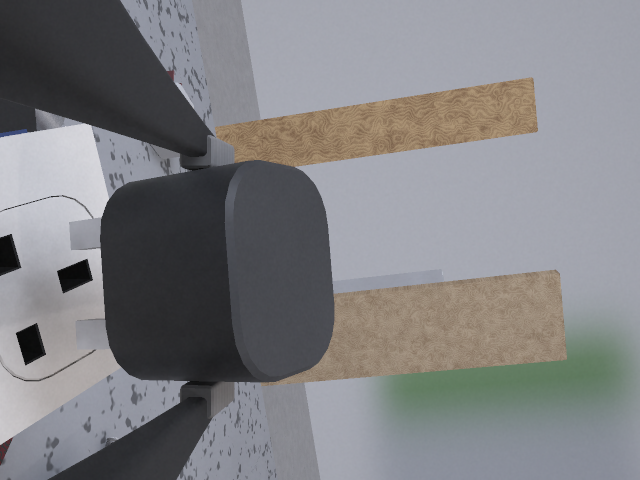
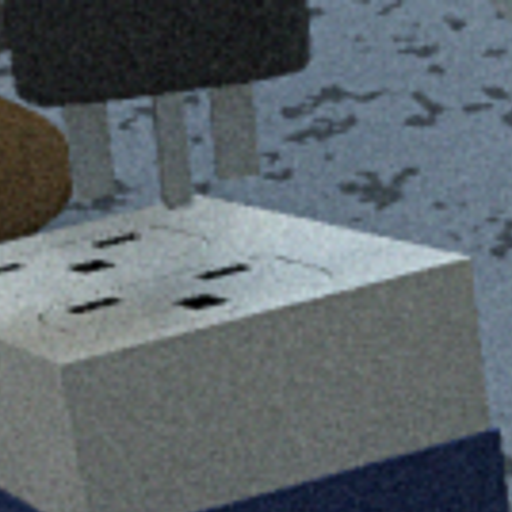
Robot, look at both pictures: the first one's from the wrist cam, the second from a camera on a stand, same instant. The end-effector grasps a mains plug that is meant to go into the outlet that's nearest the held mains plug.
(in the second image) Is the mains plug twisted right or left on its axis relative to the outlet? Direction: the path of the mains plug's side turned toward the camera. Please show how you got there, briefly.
Across its leading end, its midline runs from (78, 210) to (266, 185)
Matched to the outlet, that would run from (84, 213) to (259, 181)
So it's rolled about 17° left
Answer: Left

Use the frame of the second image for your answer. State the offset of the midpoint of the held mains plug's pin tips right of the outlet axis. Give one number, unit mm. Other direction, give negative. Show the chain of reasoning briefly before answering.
Leading end at (172, 197), outlet at (182, 295)
Gap along the axis ≈ 15.4 mm
Pushed straight in, it lands at (189, 300)
Its miss has a component of 6.1 px right
Scale that way ≈ 6.6 px/mm
Offset = 6.1 / 6.6 = 0.9 mm
Answer: +0.9

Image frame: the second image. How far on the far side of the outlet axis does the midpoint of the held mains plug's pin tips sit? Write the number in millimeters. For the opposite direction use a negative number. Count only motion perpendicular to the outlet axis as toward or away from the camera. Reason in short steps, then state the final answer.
The second image: leading end at (172, 197), outlet at (182, 295)
The first image: leading end at (111, 282), outlet at (51, 285)
Let g be the gap along the axis, d the offset away from the second image's camera, and s the offset to the right in the second image
s ≈ 0.9 mm
In the second image it looks 14.3 mm out along the axis: 0.98 g + 0.19 d = 14.3
In the first image it looks 13.0 mm out along the axis: 0.63 g - 0.78 d = 13.0
Solving: g = 15.4 mm, d = -4.2 mm
Answer: -4.2

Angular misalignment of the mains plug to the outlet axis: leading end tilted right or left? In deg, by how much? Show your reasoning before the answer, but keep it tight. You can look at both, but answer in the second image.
Leading end at (172, 197)
20 mm back along its center line: (159, 58)
If it were straight, that would be at (150, 59)
The difference has a component of 8.5 px right
At about 6.88 px/mm, that's 8.5 / 6.88 = 1.2 mm
Its tail end leans asin(1.2 / 20) = 3° that way, so its leading end points left
Answer: 3° left
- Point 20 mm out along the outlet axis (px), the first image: (111, 286)
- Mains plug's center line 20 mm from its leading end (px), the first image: (175, 277)
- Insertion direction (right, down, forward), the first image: [-0.88, 0.03, 0.47]
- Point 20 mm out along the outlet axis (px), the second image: (160, 163)
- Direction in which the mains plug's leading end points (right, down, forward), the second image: [0.12, 0.91, 0.40]
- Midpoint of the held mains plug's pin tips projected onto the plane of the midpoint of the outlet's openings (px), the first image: (66, 282)

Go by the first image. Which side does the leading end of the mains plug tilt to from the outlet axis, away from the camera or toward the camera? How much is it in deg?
0°

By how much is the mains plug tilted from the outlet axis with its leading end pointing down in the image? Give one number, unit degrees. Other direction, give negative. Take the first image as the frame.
+4

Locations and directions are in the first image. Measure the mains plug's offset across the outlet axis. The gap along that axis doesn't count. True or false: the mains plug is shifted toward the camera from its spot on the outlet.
False

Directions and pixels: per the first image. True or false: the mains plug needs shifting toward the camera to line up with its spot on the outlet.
True

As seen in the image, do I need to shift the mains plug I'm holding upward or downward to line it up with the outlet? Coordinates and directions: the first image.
downward

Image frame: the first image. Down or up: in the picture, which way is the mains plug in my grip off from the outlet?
up
